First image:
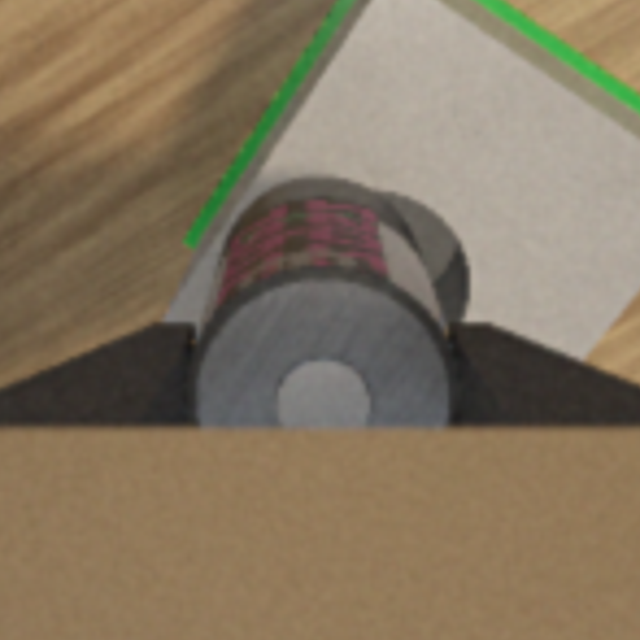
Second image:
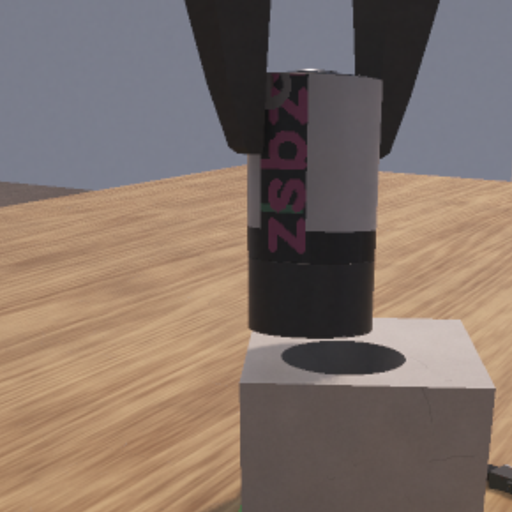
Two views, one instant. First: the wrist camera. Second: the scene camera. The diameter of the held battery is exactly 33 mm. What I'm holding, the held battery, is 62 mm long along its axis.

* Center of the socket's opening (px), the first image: (371, 286)
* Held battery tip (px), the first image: (320, 276)
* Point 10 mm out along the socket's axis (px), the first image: (370, 307)
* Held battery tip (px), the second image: (310, 329)
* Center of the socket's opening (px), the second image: (343, 356)
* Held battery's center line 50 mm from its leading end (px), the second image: (314, 126)
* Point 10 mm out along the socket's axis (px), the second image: (344, 320)
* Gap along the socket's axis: 7.5 mm
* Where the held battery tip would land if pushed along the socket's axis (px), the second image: (309, 357)
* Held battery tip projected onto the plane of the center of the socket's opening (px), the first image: (322, 261)
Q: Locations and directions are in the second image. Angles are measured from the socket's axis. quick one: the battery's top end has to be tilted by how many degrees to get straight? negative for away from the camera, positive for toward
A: +6°
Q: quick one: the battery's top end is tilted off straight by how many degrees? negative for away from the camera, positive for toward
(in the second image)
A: -6°
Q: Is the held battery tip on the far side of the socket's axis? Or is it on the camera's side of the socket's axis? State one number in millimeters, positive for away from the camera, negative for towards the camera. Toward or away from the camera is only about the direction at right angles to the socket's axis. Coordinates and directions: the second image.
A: -1.0
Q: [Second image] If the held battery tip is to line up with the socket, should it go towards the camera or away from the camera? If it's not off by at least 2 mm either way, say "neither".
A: neither
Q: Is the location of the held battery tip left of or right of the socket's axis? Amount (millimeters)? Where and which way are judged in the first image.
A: Left, 8.5 mm
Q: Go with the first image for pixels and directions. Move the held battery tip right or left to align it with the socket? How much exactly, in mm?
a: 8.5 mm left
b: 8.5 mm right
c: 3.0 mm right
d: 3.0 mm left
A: b
